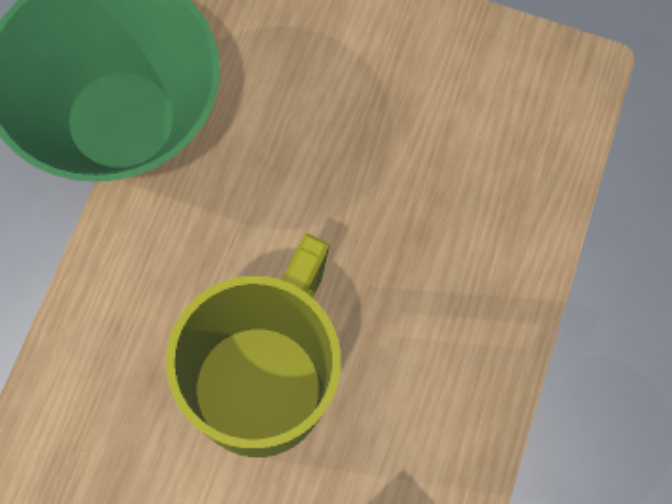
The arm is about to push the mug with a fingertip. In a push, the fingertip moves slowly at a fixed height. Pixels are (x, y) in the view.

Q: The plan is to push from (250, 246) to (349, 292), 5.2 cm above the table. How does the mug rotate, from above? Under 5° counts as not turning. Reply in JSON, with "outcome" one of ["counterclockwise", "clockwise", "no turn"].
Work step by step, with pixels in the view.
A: In the view, it goes mostly right.
The center of mass is at (262, 366). Projected to the push's height, it's at (262, 361).
The push's line passes above the center of mass.
Pushing right, above the center of mass, turns it clockwise.
Answer: {"outcome": "clockwise"}
